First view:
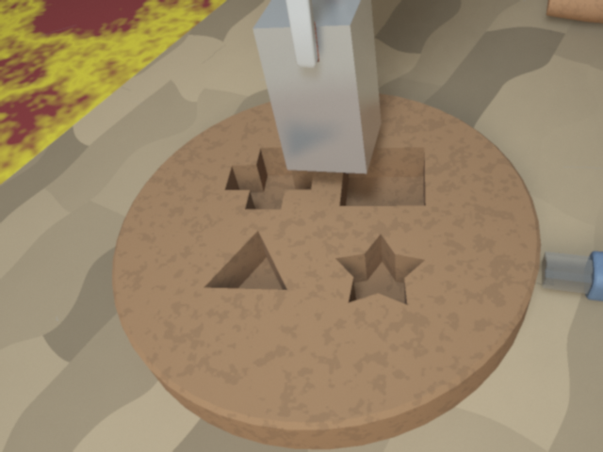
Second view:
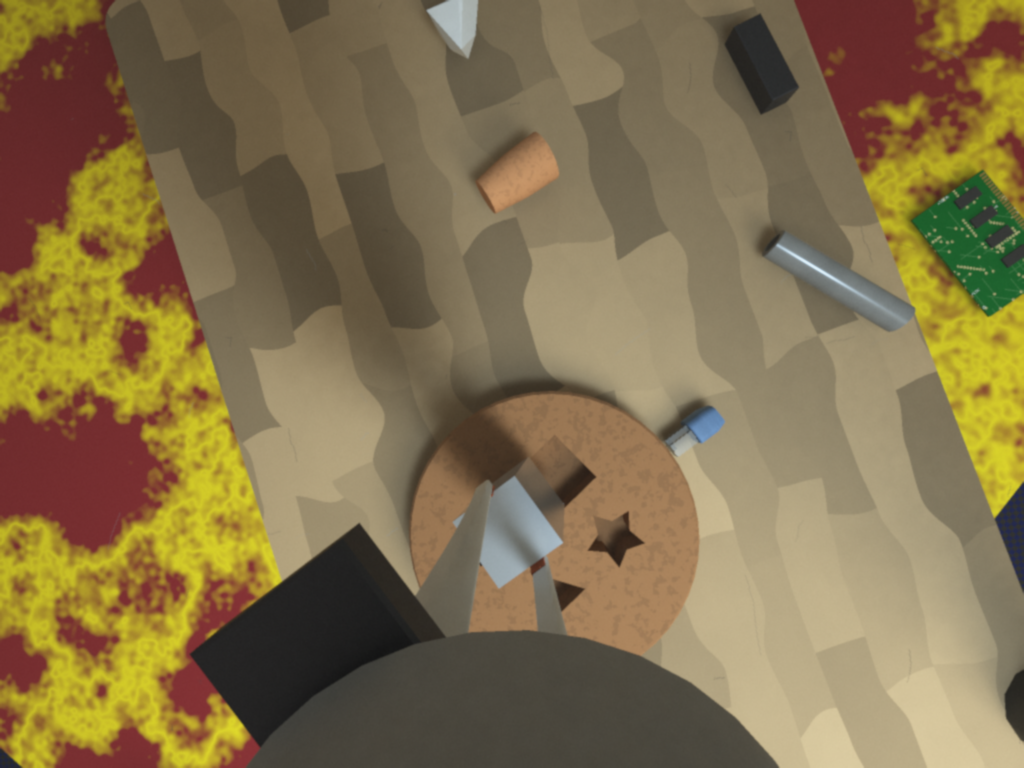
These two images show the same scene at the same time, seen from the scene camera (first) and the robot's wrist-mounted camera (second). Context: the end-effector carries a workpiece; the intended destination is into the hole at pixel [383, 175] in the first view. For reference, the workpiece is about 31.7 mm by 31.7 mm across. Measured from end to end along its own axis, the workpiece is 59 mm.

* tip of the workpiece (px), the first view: (335, 145)
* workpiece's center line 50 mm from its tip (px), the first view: (316, 29)
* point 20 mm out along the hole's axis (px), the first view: (381, 138)
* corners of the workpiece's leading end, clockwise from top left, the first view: (308, 121), (381, 123), (366, 173), (287, 169)
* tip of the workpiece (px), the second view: (522, 497)
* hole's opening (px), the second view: (554, 476)
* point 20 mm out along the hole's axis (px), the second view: (556, 484)
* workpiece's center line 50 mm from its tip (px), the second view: (509, 525)
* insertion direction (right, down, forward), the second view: [0.06, 0.02, 1.00]
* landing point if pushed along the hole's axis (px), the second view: (523, 492)
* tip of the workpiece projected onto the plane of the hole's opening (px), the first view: (338, 166)

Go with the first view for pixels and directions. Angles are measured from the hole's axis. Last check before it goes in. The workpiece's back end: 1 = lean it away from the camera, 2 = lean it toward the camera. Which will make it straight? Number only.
2

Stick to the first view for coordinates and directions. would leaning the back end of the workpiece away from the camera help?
no

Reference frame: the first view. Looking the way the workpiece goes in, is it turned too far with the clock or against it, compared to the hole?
With it

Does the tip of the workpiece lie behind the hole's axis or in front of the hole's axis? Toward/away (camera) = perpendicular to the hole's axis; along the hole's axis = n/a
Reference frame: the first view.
behind

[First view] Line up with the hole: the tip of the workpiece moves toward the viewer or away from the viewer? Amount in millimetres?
toward, 7.7 mm

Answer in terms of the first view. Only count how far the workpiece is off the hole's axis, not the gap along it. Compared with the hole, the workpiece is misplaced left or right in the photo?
Left
